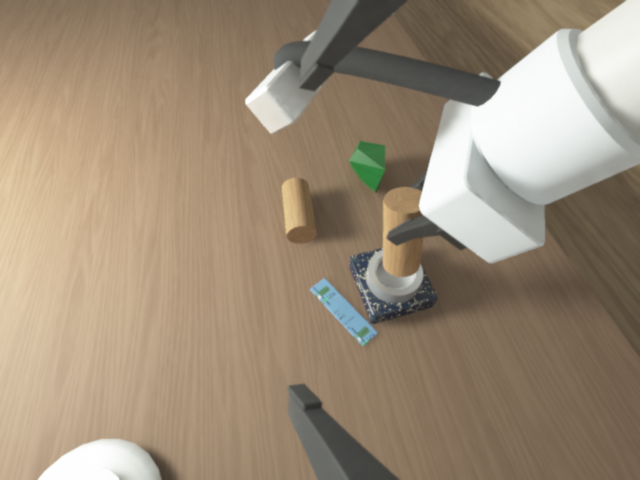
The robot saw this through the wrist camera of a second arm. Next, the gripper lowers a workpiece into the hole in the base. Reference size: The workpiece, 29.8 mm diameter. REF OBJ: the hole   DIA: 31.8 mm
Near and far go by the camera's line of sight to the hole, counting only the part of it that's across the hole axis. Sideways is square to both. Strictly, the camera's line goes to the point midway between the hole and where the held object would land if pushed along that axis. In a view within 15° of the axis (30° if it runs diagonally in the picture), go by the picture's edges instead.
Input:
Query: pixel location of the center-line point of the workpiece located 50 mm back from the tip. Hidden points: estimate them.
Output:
[404, 216]
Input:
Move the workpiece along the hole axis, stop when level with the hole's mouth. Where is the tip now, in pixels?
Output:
[397, 275]
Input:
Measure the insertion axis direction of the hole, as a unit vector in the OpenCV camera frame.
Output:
[0.01, 0.58, 0.82]
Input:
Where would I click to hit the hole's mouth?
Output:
[395, 270]
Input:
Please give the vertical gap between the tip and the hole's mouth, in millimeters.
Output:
19.7 mm
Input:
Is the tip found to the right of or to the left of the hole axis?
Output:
Right
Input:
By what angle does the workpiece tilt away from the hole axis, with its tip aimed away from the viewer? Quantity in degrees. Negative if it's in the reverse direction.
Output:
-9
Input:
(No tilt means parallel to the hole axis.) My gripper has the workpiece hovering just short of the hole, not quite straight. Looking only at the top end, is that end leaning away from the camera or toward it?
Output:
Away from the camera.
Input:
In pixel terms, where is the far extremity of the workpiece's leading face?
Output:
[405, 250]
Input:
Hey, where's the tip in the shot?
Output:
[401, 263]
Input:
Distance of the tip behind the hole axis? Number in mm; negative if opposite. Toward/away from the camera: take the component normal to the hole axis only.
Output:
-3.8
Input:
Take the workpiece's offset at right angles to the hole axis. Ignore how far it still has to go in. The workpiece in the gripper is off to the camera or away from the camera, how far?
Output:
To the camera, 3.8 mm.
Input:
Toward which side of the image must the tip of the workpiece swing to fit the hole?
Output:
Left
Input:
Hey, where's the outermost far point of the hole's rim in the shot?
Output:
[399, 256]
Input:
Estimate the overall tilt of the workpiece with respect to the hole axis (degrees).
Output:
13°
